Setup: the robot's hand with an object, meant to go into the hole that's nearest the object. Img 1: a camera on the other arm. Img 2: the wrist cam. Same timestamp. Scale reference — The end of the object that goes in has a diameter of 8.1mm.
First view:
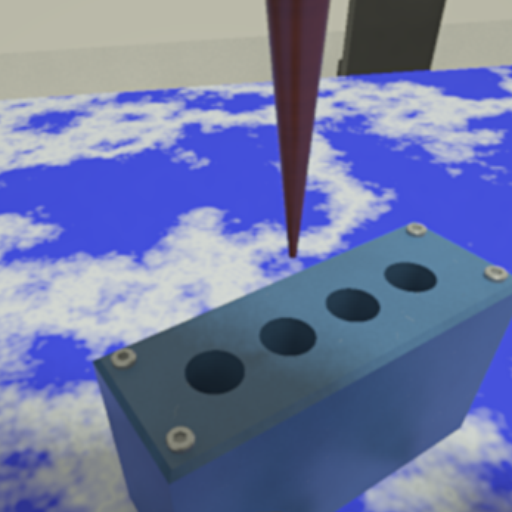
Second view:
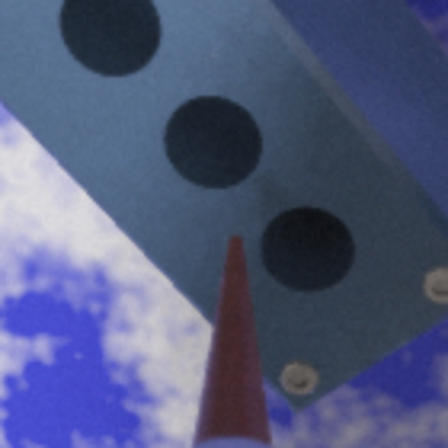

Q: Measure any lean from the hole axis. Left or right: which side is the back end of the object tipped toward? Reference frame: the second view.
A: Right

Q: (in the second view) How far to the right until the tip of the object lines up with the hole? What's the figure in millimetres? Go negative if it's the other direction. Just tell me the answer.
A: -6.0

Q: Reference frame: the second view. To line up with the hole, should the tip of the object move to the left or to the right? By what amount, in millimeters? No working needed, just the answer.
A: left, 6.0 mm

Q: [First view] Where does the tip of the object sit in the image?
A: (292, 256)

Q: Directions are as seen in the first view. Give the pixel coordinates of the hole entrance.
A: (287, 336)

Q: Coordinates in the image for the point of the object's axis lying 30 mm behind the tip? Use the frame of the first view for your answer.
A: (296, 85)

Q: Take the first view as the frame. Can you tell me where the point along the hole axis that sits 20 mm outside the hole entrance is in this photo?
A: (294, 260)

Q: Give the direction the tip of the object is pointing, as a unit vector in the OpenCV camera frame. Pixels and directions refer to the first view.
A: [0.11, 0.66, 0.74]

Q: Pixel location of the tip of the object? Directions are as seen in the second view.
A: (235, 241)

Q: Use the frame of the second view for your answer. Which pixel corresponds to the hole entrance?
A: (212, 143)

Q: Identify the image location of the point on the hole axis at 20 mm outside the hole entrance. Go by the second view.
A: (187, 214)

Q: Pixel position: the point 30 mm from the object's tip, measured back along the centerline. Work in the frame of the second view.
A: (233, 403)

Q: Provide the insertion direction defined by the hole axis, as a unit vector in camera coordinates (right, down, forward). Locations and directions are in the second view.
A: [0.12, -0.59, 0.80]

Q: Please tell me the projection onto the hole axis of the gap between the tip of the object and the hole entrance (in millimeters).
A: 25.1 mm

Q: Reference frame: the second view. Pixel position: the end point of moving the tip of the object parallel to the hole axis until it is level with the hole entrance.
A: (261, 148)

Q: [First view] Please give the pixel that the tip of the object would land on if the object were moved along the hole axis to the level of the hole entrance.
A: (284, 356)
